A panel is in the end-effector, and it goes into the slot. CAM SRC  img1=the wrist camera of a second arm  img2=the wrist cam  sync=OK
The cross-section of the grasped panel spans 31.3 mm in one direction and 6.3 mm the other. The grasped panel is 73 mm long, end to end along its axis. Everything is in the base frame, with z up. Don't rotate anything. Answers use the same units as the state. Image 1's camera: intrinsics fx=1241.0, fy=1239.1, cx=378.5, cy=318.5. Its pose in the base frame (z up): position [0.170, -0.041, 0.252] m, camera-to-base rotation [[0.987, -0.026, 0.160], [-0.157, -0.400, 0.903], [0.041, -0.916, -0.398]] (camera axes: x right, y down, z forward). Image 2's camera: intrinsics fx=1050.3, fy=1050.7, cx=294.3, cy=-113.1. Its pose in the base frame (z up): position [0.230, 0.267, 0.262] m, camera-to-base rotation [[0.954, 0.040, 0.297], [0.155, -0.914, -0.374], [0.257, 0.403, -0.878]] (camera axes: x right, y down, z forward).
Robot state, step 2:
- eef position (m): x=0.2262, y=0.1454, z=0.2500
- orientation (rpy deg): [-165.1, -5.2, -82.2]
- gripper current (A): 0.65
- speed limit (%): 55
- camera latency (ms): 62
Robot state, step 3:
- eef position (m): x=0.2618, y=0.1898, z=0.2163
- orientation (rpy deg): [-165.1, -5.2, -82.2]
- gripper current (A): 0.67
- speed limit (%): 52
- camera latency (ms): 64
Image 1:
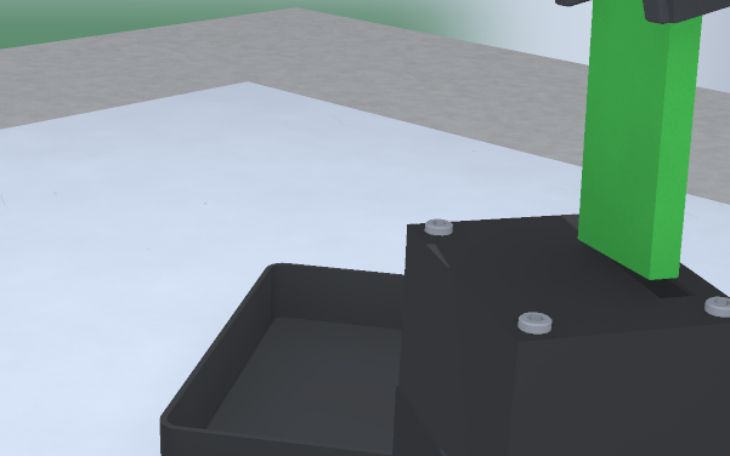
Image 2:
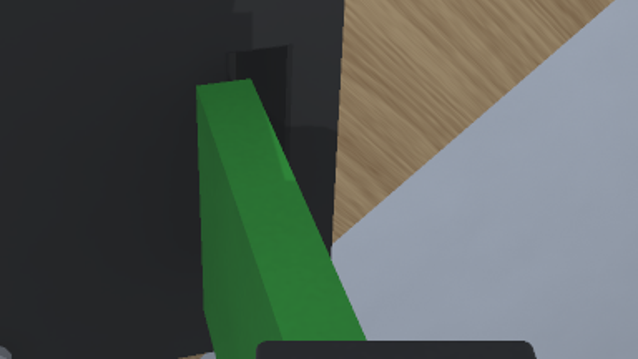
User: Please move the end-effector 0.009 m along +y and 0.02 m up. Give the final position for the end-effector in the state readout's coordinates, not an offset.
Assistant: x=0.2618, y=0.1988, z=0.2363
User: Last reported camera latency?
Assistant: 64 ms
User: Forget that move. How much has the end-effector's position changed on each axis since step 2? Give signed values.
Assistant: x=0.0356, y=0.0444, z=-0.0337
